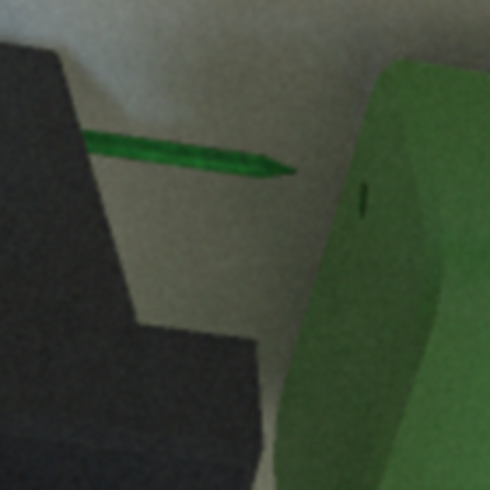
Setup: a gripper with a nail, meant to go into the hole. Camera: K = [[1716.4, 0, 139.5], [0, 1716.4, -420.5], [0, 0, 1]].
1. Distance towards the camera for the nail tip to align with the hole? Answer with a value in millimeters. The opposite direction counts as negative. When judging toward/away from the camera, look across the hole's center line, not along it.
-1.5

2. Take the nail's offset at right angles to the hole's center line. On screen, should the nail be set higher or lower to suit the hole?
lower

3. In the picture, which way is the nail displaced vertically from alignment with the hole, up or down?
Up
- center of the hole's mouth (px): (361, 201)
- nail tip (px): (297, 171)
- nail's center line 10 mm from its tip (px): (182, 155)
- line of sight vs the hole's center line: 76°
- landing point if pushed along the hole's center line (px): (368, 183)
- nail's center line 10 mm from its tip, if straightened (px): (183, 153)
